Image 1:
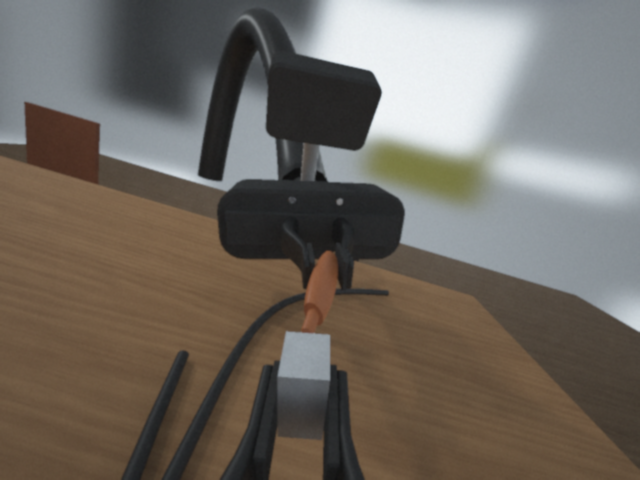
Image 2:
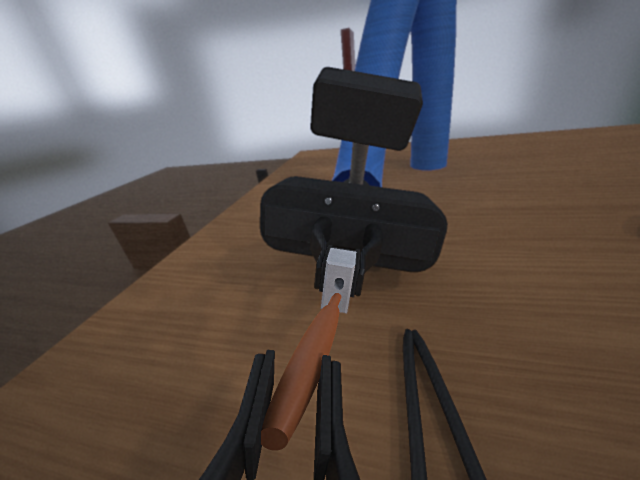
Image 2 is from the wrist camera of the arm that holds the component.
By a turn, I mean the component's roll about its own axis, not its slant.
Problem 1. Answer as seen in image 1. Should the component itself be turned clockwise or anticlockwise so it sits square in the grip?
Clockwise
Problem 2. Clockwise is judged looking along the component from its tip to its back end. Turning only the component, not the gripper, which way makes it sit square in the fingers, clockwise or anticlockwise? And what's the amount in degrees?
Clockwise, 26°
